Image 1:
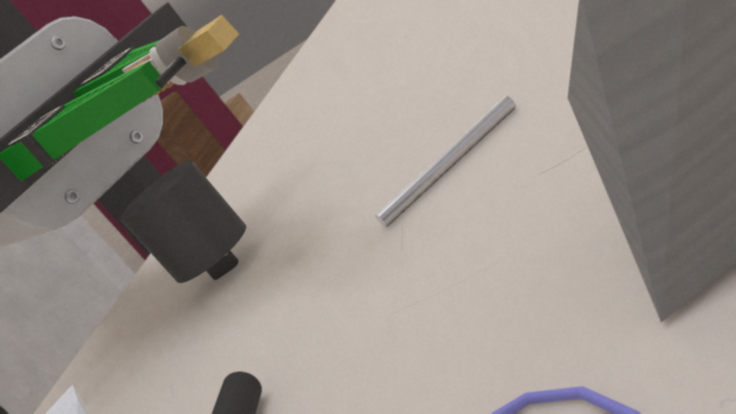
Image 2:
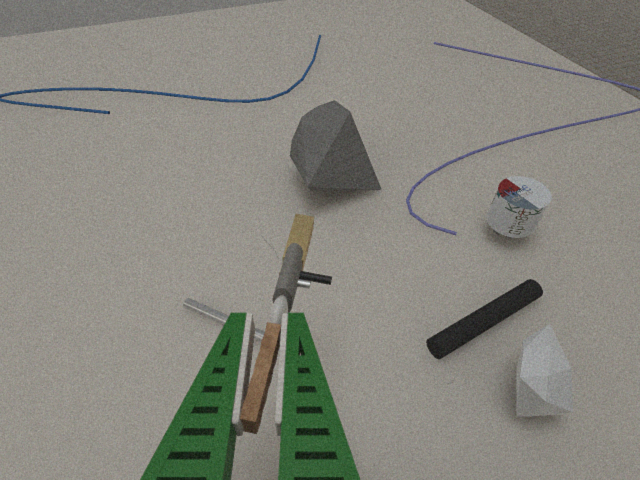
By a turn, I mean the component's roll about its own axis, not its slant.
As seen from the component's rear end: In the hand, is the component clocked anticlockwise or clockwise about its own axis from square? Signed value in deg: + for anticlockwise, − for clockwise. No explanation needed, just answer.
-4.0
